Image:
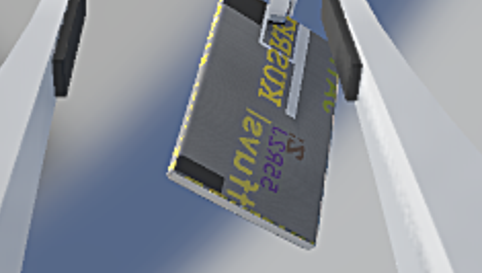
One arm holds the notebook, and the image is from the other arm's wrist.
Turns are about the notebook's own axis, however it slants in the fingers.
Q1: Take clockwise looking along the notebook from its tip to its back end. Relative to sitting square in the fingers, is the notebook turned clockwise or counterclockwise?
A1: clockwise

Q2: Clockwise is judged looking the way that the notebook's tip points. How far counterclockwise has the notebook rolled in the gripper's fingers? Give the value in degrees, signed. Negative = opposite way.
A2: 30

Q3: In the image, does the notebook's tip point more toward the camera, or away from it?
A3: toward

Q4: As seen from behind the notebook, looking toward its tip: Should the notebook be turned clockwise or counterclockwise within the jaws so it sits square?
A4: clockwise
